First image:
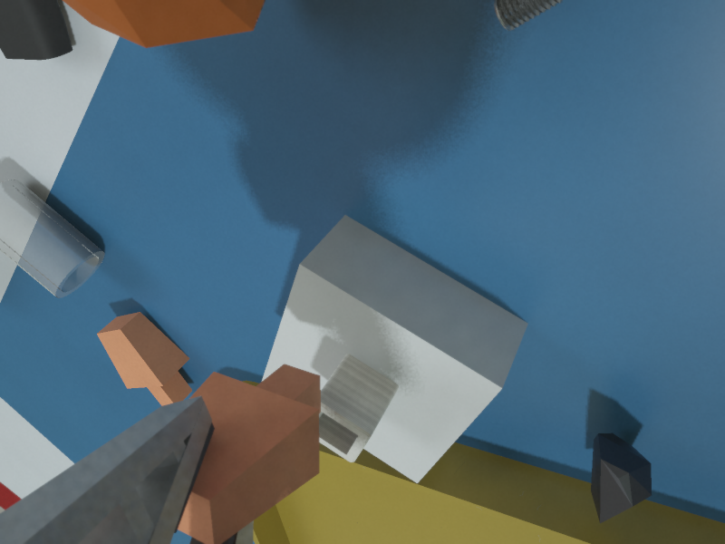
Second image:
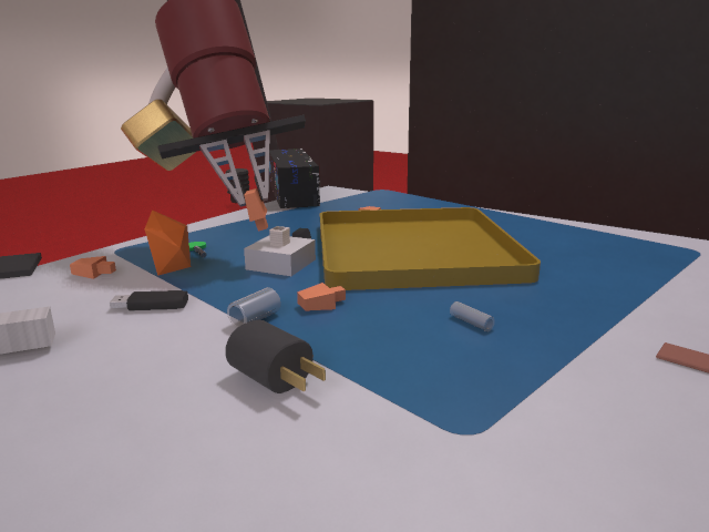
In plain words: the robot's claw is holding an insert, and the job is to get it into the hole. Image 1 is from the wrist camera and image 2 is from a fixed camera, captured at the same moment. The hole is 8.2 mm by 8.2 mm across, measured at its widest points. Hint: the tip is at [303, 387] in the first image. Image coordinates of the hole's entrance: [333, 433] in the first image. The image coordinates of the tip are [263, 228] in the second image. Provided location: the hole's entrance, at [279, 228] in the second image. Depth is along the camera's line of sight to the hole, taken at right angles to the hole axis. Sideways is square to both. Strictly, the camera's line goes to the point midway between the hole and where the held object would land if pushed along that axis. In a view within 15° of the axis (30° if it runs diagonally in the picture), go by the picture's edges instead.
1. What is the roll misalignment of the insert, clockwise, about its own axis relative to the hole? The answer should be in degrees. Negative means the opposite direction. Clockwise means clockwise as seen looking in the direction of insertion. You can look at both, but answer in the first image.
-25
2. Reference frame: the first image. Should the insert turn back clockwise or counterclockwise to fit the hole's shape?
clockwise
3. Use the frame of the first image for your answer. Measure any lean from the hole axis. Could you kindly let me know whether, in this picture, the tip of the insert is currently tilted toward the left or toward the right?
The tip is tilted toward the right.
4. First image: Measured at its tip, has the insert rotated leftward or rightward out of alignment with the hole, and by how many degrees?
Rightward, 8°
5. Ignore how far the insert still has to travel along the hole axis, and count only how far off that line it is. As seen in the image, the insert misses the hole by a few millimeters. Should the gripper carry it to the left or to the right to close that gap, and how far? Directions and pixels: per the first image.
To the right, 9.2 mm
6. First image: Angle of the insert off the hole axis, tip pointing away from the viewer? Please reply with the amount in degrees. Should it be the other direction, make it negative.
12
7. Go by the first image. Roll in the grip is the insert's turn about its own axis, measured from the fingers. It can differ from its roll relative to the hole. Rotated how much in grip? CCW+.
-16°
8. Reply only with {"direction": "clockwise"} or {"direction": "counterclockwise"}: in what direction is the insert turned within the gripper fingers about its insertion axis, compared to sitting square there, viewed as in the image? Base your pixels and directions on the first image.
{"direction": "clockwise"}
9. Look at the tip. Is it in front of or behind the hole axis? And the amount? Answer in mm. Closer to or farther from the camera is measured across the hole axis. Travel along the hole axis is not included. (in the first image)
In front, 9.1 mm
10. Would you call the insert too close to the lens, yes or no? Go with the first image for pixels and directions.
Yes
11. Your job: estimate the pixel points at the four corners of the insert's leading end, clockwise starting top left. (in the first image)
[284, 363], [321, 375], [321, 411], [286, 398]
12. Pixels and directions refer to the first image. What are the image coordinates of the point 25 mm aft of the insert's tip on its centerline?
[205, 475]
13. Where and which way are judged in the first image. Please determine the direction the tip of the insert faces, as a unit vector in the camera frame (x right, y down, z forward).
[0.47, -0.33, 0.82]
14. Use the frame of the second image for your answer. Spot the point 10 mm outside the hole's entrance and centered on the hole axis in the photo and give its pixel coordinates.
[278, 216]
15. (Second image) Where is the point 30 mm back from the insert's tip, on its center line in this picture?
[251, 193]
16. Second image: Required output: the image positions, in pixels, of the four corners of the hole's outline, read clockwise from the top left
[272, 229], [277, 226], [286, 227], [281, 230]
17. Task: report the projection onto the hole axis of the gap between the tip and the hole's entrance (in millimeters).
1.3 mm
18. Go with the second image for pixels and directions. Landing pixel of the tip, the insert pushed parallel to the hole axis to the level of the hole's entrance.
[263, 230]
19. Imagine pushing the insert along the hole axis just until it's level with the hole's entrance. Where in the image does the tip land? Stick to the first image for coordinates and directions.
[306, 382]
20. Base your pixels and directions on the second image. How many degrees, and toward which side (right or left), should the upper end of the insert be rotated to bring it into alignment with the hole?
15° to the right
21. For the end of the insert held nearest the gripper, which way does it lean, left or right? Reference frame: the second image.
left
